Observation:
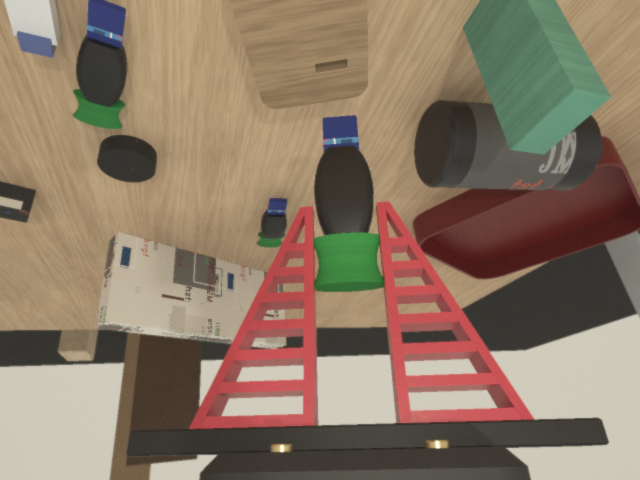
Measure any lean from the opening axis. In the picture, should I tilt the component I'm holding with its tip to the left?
Yes
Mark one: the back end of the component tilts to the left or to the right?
left
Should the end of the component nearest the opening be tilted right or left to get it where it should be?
left
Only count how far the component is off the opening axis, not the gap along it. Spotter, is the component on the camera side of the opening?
Yes
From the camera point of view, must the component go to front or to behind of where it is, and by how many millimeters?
To behind, 7 mm
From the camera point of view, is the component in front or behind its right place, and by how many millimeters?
In front, 7 mm
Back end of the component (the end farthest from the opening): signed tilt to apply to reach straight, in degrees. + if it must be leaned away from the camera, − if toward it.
2°
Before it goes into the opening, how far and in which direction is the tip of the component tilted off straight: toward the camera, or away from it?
2° away from the camera
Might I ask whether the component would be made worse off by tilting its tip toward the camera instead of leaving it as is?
No
